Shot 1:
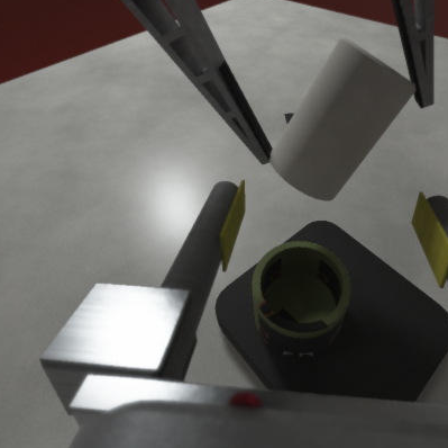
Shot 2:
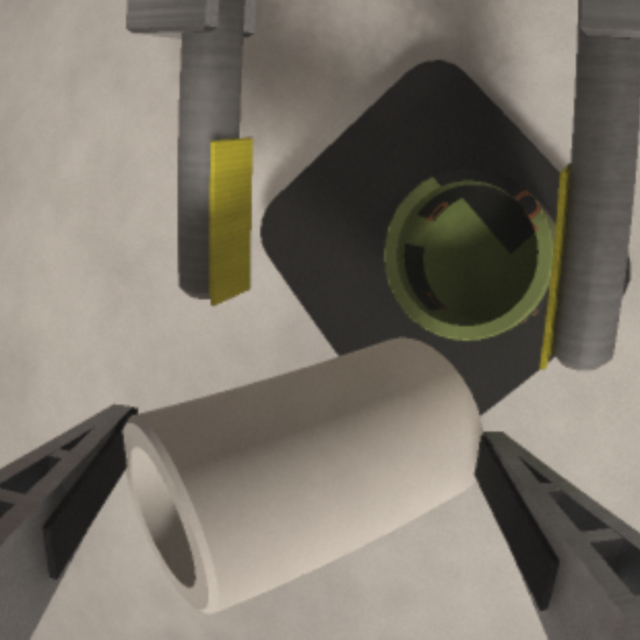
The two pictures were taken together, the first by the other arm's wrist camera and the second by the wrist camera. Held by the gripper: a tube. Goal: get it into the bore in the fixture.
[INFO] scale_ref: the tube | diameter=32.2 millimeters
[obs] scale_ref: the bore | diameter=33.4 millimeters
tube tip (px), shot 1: [303, 174]
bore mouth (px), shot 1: [301, 281]
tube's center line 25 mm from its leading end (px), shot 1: [337, 124]
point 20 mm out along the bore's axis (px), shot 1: [305, 253]
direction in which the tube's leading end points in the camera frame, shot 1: [-0.51, 0.76, 0.40]
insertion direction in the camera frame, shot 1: [-0.04, 0.71, 0.70]
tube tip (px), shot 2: [419, 419]
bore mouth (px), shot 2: [465, 253]
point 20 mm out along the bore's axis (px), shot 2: [442, 248]
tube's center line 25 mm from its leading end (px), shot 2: [307, 466]
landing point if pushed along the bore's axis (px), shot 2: [456, 394]
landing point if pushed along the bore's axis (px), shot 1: [299, 218]

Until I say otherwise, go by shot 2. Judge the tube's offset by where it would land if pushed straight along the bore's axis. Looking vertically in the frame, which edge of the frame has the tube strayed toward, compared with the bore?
The bottom edge

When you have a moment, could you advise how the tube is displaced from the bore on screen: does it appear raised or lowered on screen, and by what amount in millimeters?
Lowered, 32.6 mm

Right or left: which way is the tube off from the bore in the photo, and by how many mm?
Left, 2.3 mm

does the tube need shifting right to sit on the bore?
yes

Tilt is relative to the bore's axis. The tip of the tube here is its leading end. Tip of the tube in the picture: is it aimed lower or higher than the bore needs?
higher

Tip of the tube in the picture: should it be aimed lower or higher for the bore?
lower

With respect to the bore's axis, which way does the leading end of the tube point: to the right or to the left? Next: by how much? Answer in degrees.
right, 30°

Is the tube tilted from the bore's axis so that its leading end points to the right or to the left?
right
